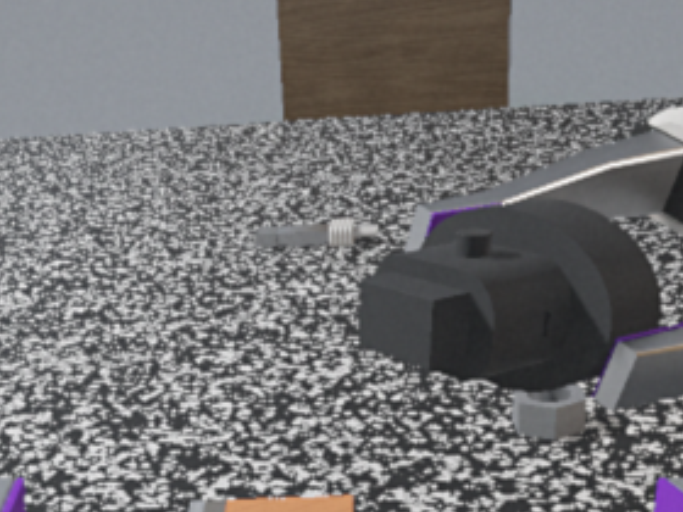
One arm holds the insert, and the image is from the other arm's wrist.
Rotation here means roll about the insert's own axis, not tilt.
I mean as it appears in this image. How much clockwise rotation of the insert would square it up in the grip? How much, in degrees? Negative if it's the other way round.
18
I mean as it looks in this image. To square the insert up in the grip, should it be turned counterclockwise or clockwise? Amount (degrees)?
18 degrees clockwise
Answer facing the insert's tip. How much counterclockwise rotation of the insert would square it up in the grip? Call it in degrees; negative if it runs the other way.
-18
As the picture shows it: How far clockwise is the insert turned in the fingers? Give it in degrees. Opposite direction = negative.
-18
